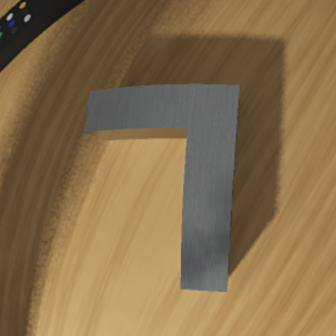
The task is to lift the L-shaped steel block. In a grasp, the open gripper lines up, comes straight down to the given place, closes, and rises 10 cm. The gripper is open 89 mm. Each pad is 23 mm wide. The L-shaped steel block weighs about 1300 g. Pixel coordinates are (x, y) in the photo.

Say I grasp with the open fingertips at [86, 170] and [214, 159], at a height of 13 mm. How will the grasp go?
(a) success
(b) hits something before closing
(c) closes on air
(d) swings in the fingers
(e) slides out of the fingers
b
